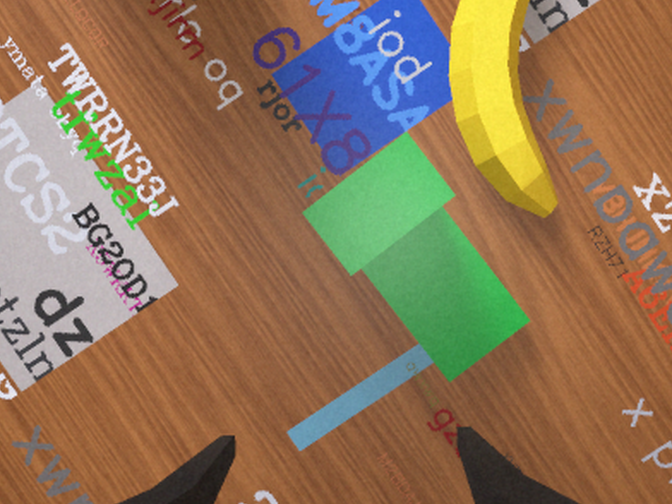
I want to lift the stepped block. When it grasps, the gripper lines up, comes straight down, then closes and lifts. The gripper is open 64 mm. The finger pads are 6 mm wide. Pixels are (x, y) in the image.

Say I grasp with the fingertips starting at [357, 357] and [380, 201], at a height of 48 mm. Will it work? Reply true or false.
false
